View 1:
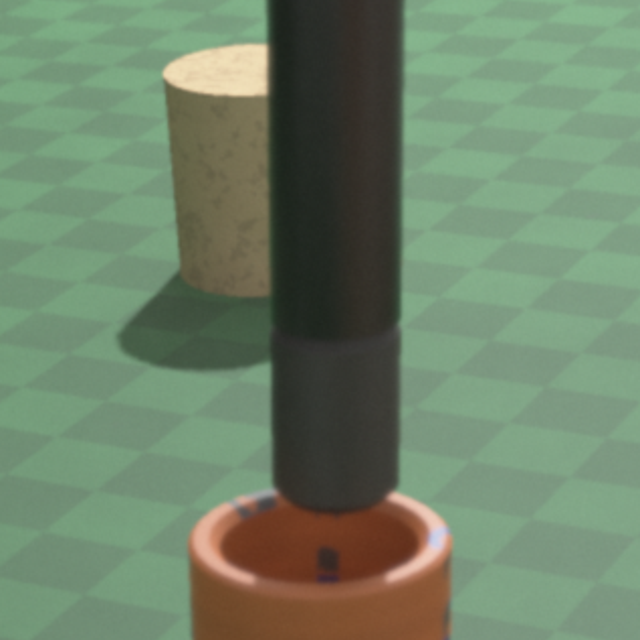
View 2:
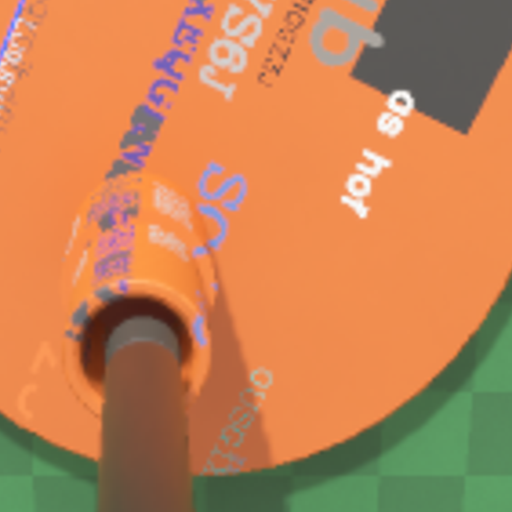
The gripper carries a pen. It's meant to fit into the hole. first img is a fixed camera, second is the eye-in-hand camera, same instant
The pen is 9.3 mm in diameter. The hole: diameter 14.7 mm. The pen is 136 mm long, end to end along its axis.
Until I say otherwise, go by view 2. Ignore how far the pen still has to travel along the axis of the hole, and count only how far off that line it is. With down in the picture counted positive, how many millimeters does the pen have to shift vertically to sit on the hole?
1.2 mm
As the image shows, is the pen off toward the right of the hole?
Yes
